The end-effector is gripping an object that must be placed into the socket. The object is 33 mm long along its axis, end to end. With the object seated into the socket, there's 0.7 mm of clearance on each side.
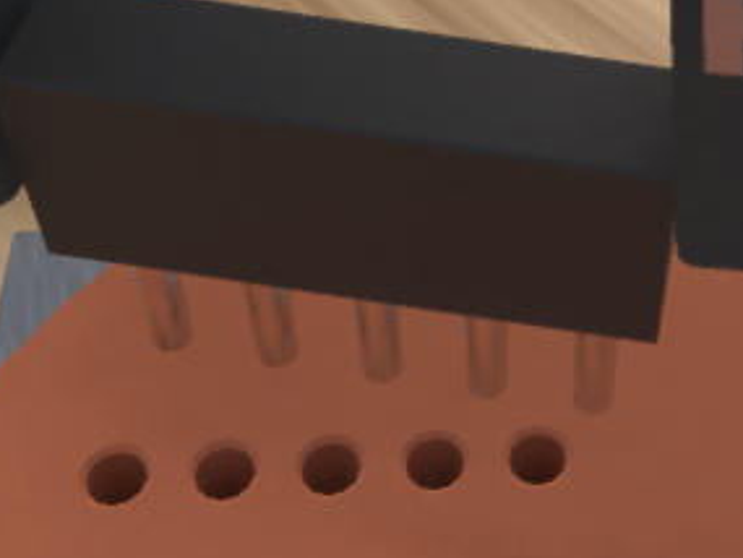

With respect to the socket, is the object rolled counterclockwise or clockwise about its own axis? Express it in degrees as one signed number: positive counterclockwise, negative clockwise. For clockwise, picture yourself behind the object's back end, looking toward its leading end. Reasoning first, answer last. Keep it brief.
Across its leading end, its midline runs from (153, 330) to (612, 399)
Matched to the socket, that would run from (141, 374) to (614, 356)
So it's rolled about 12° clockwise
=> -12
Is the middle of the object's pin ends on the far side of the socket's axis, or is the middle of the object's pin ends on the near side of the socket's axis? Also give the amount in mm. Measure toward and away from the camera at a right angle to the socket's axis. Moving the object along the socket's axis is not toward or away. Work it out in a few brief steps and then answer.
Leading end at (382, 365), socket at (330, 465)
Gap along the axis ≈ 9.0 mm
Pushed straight in, it lands at (389, 426)
Its miss has a component of 27.7 px to the far side
Scale that way ≈ 11.21 px/mm
Offset = 27.7 / 11.21 = 2.5 mm
=> Far side, 2.5 mm
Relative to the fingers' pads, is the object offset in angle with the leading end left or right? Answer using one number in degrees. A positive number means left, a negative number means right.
6
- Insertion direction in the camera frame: [-0.09, 0.68, 0.73]
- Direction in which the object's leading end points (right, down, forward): [-0.09, 0.67, 0.73]
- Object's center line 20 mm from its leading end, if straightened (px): (365, 200)
